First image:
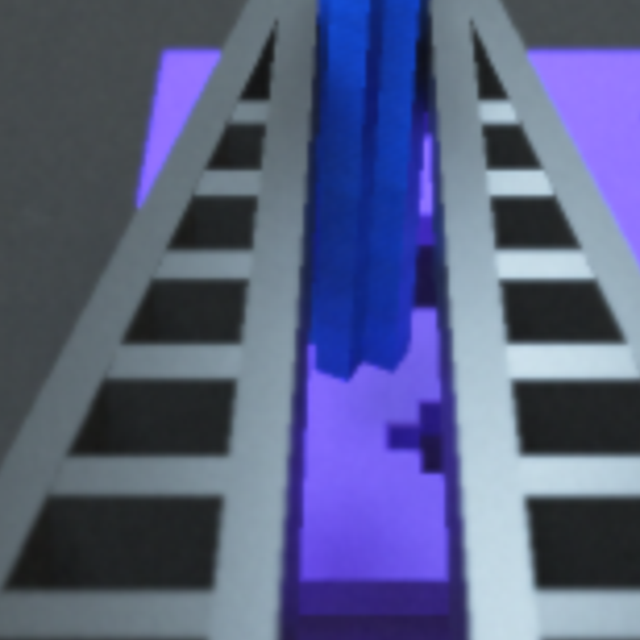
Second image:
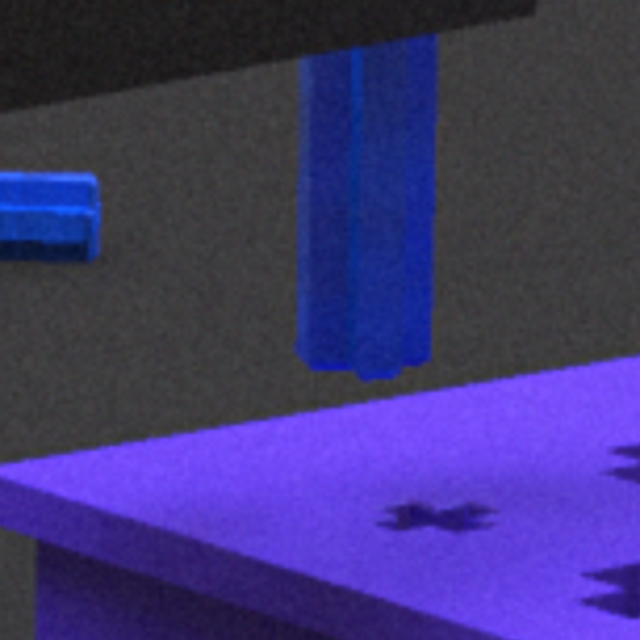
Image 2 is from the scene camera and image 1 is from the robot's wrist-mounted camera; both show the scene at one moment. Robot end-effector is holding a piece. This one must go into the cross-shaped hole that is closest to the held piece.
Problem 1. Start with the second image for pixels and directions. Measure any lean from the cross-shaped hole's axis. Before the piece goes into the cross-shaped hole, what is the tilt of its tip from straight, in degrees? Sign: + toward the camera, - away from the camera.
-3.5°
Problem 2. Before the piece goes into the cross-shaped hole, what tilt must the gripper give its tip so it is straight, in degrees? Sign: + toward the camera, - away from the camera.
+3.5°
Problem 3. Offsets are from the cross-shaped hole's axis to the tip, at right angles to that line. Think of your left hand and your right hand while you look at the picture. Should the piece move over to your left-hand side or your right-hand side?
It should move over to the right-hand side.
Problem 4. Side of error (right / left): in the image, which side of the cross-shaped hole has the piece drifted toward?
Left
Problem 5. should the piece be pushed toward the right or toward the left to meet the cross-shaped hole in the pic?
toward the right
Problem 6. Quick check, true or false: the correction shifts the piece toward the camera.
True
